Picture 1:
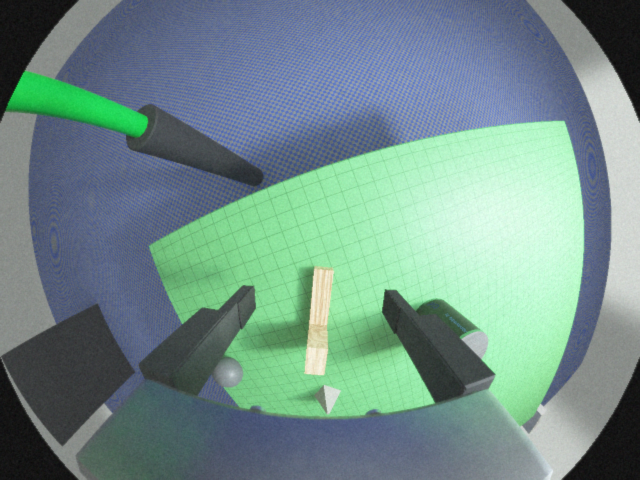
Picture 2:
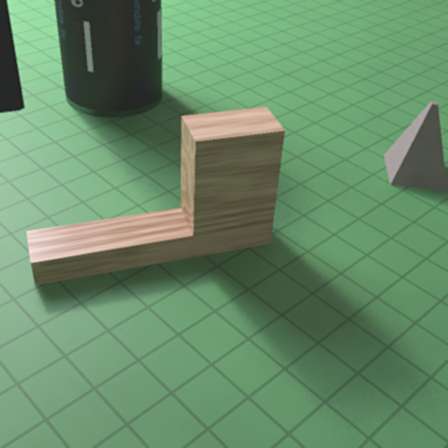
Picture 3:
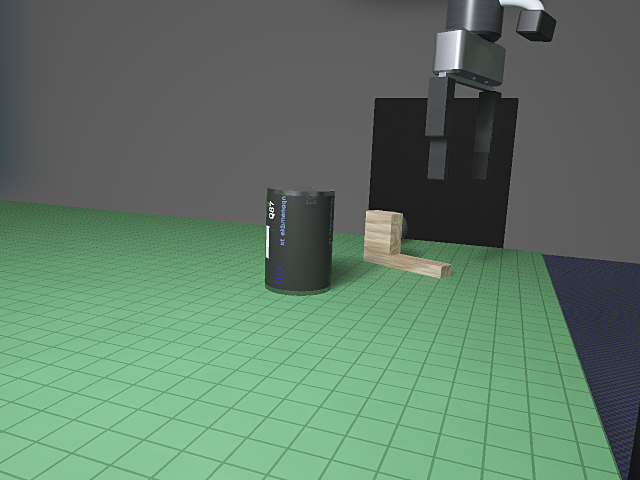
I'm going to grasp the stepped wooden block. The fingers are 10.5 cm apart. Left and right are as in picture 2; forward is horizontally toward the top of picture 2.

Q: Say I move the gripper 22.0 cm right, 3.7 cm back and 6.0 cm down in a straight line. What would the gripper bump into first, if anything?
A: Nothing
